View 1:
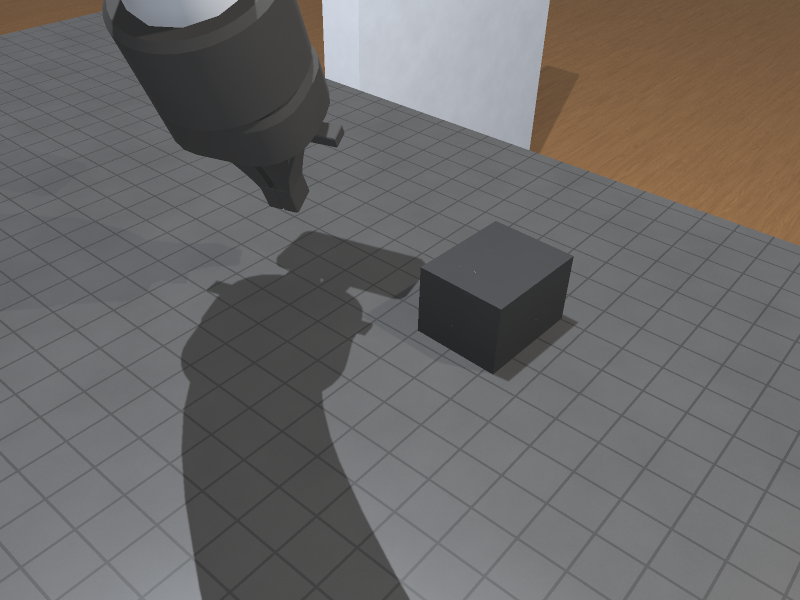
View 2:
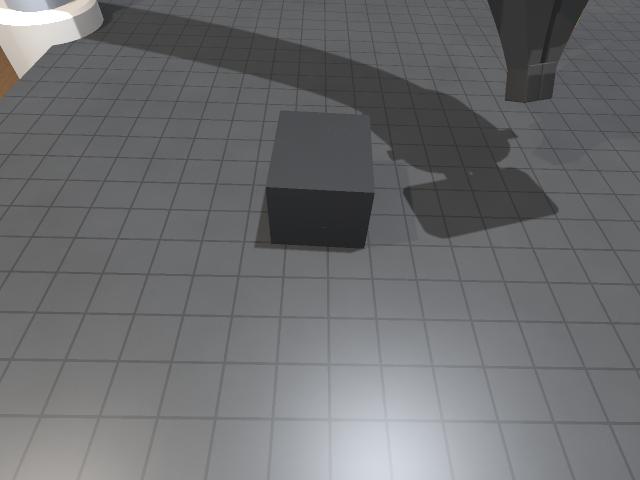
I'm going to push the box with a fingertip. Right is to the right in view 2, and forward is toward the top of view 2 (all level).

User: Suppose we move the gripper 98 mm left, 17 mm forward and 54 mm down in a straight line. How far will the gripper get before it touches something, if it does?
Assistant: About 95 mm
